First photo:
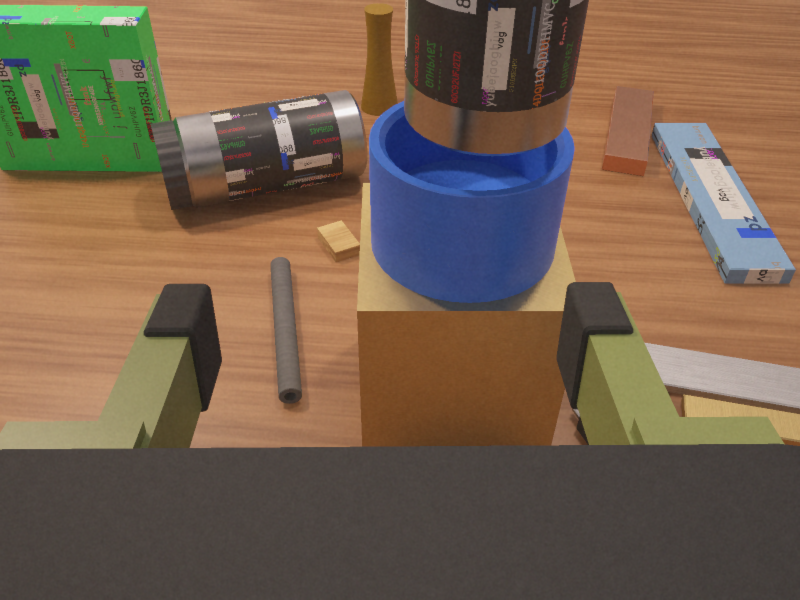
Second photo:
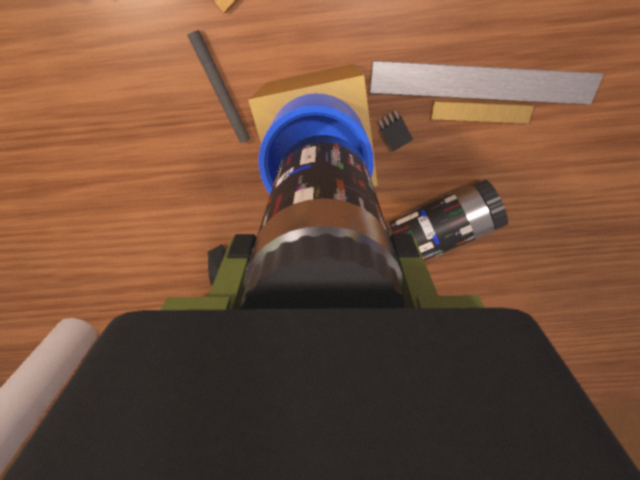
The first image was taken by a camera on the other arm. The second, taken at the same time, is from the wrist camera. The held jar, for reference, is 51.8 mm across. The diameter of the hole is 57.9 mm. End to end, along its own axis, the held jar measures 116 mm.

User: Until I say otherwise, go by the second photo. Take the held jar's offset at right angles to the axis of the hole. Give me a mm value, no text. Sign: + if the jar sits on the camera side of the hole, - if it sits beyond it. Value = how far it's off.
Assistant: -3.9

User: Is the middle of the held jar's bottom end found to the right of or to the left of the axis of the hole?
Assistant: Right

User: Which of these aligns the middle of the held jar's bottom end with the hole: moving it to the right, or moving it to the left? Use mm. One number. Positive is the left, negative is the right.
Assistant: 4.1
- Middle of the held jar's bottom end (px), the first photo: [484, 116]
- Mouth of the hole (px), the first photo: [471, 137]
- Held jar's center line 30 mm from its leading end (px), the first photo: [493, 24]
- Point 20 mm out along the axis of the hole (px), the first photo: [476, 82]
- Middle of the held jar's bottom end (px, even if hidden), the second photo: [323, 179]
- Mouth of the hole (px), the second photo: [316, 166]
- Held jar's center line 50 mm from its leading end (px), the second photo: [323, 220]
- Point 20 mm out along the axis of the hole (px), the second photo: [315, 179]
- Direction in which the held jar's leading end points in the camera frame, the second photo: [-0.01, -0.52, 0.85]
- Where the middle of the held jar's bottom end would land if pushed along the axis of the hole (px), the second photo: [323, 173]
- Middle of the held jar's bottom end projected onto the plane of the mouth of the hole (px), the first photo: [482, 145]

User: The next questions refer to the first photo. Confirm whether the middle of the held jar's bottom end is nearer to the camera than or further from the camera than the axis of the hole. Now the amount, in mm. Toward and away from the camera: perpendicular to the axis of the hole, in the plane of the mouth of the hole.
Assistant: Nearer, 4.3 mm

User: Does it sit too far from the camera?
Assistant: No.
